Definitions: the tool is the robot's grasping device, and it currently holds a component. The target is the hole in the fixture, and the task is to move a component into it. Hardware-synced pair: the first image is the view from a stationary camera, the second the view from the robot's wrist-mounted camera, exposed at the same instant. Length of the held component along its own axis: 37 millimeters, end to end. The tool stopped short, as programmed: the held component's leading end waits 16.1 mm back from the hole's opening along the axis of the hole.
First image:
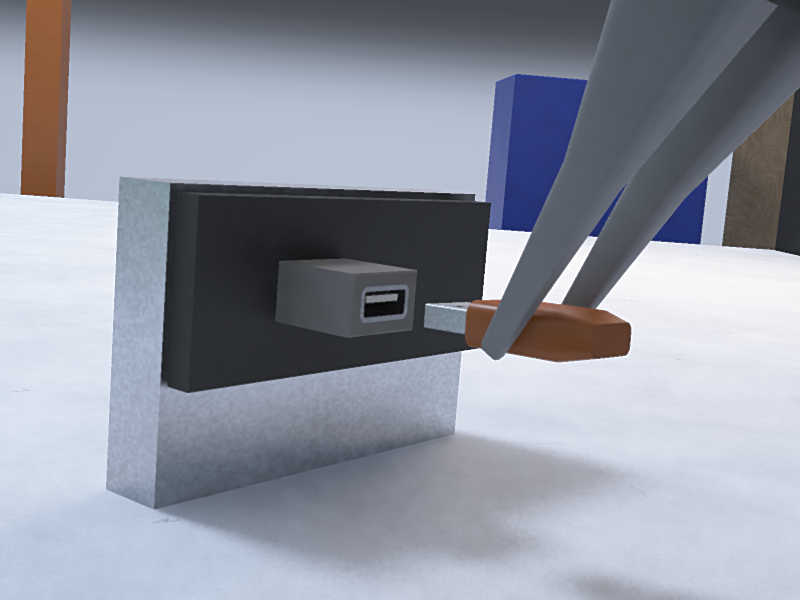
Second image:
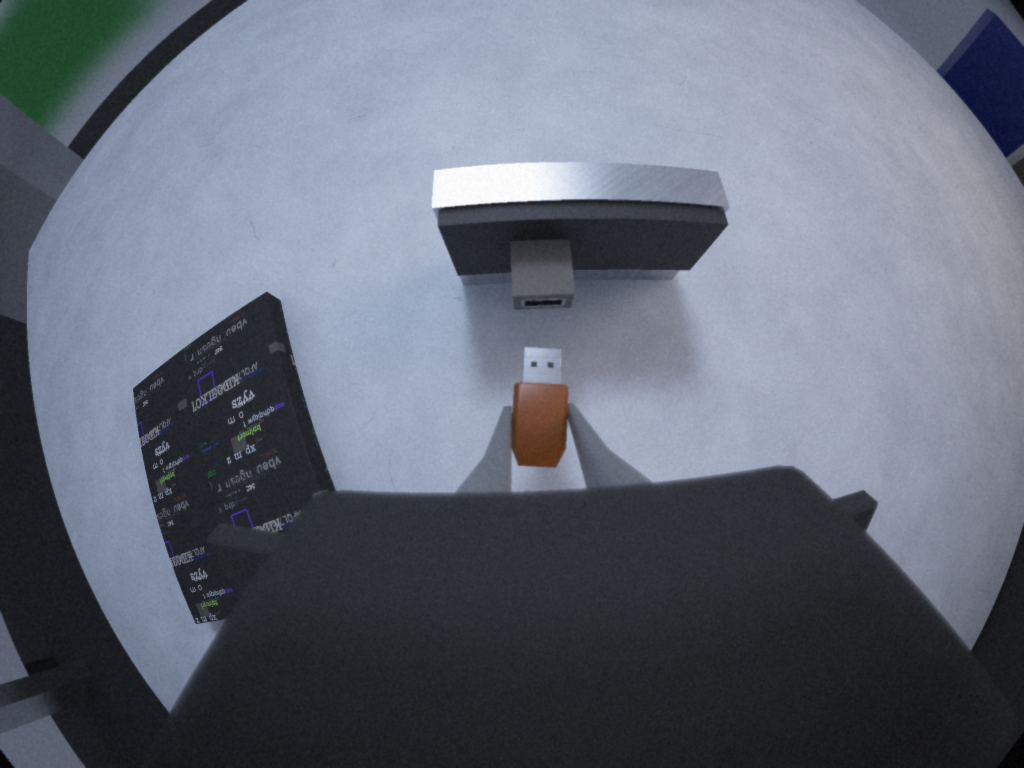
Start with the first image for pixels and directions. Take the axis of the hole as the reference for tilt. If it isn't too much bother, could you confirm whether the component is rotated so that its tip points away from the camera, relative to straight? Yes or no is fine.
Yes
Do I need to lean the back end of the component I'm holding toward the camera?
No.
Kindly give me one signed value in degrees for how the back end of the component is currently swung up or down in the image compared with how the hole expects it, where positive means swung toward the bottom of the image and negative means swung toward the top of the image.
-2°
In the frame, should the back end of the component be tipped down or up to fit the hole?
down
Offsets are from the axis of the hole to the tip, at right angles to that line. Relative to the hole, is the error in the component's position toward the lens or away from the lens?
Toward the lens
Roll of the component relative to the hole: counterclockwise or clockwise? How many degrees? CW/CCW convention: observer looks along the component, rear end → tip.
1 degree clockwise
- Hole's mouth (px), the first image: [384, 303]
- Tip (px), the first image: [445, 314]
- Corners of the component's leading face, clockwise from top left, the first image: [424, 303], [466, 302], [465, 324], [423, 327]
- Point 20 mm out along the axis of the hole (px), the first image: [465, 318]
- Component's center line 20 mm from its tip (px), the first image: [528, 327]
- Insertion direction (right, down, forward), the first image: [-0.77, -0.14, 0.62]
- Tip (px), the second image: [542, 349]
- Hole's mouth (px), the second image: [543, 302]
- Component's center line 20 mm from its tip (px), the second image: [539, 410]
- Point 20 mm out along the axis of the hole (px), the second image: [546, 361]
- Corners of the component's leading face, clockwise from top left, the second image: [524, 346], [561, 348], [560, 352], [523, 350]
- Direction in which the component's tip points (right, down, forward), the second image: [0.06, -0.97, 0.22]
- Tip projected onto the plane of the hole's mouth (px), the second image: [539, 302]
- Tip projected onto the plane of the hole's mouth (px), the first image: [381, 302]
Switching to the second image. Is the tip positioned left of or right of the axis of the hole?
Left
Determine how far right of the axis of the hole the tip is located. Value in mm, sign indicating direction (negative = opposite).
-1.2
